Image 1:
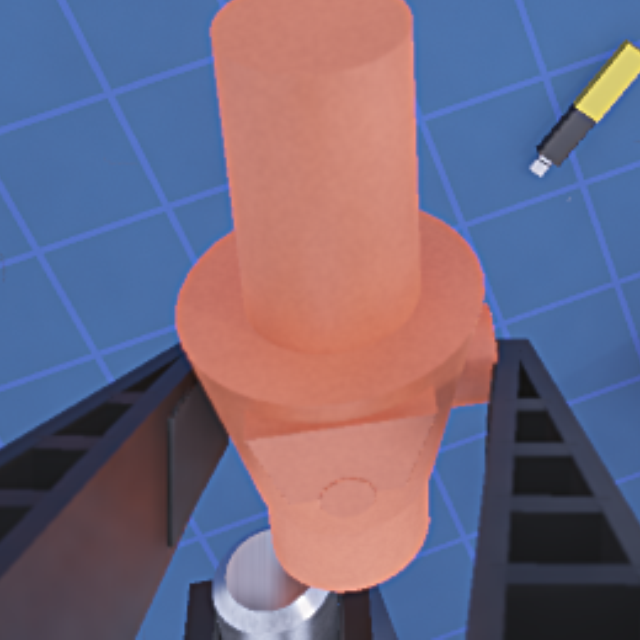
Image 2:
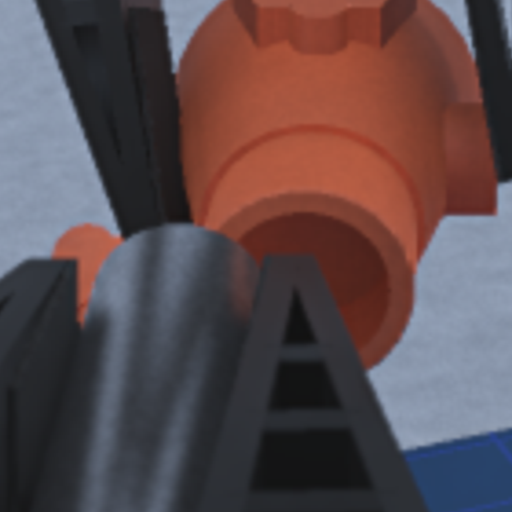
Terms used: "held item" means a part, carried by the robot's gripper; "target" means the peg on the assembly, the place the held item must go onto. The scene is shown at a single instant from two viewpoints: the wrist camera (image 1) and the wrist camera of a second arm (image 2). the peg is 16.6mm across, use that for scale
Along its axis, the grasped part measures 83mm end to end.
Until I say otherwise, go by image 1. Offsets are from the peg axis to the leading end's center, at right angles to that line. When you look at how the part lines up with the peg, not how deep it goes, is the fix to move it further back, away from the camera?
No
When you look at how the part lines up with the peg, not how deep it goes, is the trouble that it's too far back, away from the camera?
Yes
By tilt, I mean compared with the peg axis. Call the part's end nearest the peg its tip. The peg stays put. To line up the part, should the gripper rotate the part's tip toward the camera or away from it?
Rotate the tip 5° away from the camera.
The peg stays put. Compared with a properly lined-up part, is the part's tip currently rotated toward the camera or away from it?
The tip is rotated 5° toward the camera.
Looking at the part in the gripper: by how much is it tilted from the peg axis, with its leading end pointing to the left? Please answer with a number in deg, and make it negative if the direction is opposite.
1
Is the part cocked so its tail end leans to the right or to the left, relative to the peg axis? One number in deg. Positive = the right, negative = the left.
1
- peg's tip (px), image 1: (272, 569)
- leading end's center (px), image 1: (351, 524)
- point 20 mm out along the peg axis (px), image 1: (257, 482)
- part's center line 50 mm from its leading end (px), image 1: (330, 252)
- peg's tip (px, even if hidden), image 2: (183, 288)
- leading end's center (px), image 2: (303, 291)
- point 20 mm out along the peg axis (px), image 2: (204, 180)
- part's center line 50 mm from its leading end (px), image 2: (330, 90)
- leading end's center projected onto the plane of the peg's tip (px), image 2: (302, 311)
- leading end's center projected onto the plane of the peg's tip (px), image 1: (352, 537)
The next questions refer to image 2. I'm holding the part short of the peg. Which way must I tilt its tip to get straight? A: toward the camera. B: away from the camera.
B
